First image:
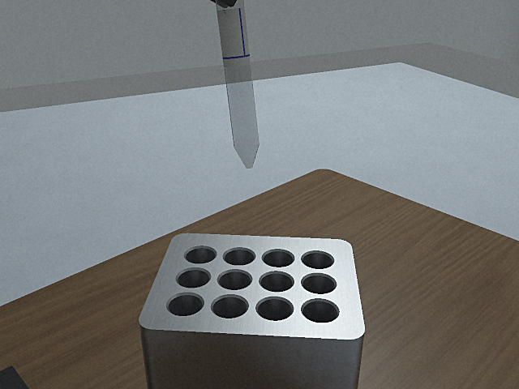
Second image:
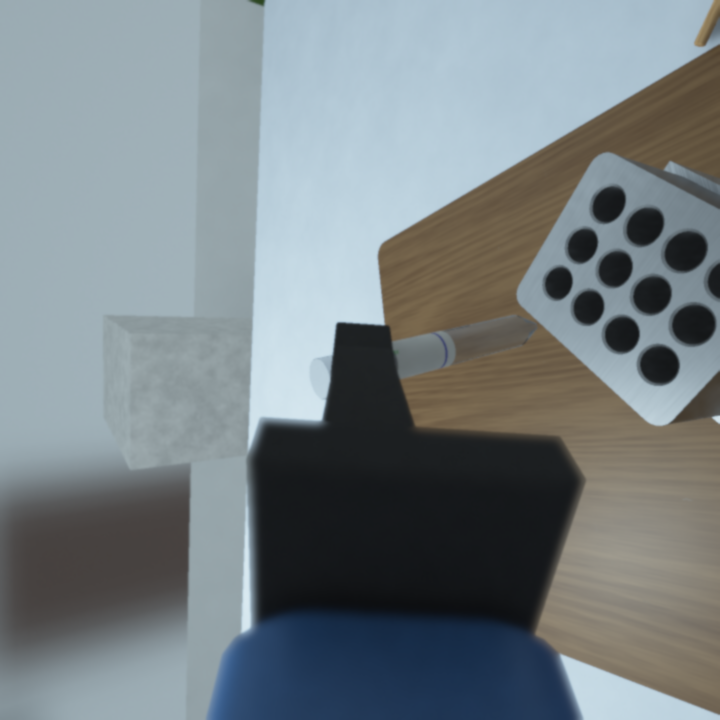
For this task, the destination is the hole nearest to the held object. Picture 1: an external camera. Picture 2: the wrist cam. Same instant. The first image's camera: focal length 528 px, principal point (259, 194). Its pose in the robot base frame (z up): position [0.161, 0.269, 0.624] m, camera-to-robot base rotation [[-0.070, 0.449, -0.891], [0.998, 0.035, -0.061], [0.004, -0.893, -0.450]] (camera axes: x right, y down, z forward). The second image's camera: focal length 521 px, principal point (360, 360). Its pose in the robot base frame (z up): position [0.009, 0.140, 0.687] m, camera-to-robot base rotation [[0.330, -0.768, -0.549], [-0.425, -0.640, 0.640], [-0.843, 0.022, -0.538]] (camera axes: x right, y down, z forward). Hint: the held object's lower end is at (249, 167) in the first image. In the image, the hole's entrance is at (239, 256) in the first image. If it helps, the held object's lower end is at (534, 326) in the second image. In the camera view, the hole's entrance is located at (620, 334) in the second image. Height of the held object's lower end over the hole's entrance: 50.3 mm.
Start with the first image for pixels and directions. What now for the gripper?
Tilt the held object's tail end 6° right and 8° towards the camera, pivoting on its tip. Move the held object 5.4 mm left. Then guide it straight in.

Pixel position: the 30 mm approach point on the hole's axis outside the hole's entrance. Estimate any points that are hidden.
(238, 205)

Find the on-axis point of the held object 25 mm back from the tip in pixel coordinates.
(243, 116)

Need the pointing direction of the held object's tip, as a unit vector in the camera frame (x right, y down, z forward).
[0.11, 0.94, 0.33]

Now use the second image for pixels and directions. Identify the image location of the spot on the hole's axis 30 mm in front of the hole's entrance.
(577, 334)

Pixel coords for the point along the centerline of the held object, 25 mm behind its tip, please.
(489, 337)

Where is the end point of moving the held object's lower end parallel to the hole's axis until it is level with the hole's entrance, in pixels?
(610, 327)

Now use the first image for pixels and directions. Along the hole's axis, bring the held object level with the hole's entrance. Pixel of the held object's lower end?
(249, 256)
